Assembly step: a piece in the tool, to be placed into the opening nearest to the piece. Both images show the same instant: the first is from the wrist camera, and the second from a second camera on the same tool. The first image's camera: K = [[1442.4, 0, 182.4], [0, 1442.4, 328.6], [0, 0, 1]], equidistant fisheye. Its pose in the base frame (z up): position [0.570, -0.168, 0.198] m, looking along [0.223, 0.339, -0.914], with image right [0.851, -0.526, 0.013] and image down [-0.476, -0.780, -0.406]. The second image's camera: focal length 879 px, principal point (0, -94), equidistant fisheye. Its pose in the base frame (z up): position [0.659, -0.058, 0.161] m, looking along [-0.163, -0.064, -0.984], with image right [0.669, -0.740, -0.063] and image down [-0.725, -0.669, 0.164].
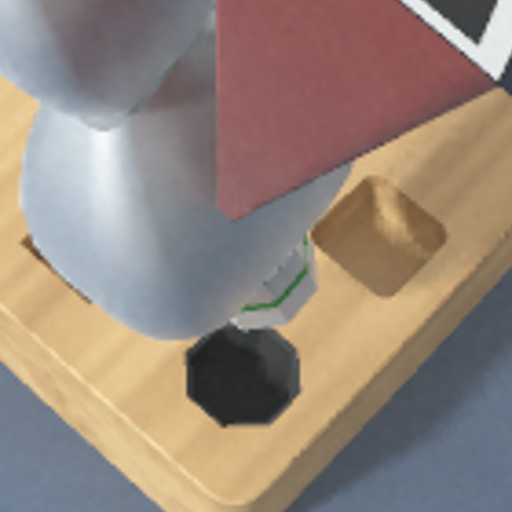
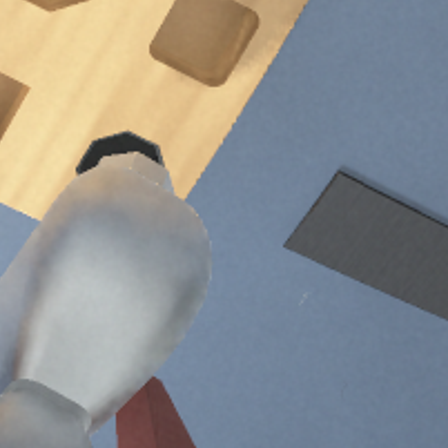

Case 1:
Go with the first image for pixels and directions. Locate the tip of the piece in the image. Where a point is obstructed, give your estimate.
(264, 279)
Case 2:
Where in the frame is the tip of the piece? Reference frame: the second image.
(132, 188)
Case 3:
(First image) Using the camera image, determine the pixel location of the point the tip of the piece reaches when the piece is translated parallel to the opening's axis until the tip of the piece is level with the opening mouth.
(255, 335)
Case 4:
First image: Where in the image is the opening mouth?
(243, 372)
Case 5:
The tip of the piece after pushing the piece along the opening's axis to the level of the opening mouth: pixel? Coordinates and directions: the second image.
(124, 143)
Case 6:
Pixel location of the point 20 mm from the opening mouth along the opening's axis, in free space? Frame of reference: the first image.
(251, 308)
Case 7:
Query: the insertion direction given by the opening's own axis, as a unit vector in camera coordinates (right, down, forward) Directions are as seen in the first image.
[-0.01, 0.41, 0.91]
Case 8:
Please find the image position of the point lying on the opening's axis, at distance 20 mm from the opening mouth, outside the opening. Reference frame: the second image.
(130, 230)
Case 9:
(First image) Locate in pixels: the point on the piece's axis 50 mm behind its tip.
(135, 57)
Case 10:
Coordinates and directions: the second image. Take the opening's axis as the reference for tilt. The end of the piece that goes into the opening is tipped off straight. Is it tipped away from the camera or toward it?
toward
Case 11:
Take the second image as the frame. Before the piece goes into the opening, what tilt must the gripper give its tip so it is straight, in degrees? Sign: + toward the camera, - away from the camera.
-3°
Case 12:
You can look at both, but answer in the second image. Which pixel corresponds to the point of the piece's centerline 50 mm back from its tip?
(28, 425)
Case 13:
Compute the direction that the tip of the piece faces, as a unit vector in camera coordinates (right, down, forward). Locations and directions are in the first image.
[0.28, 0.38, 0.88]
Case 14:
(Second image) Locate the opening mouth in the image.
(121, 172)
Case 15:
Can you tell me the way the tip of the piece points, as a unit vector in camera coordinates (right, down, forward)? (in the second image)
[0.34, -0.25, 0.91]
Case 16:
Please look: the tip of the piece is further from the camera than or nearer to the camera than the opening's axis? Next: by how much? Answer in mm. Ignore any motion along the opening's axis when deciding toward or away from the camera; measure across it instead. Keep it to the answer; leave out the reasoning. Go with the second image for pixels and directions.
nearer, 5.5 mm
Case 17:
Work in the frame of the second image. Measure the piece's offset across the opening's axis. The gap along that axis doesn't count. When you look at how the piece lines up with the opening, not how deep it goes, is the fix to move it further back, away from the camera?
Yes
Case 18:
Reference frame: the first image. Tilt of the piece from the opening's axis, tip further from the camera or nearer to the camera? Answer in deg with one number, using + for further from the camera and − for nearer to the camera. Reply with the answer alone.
+3
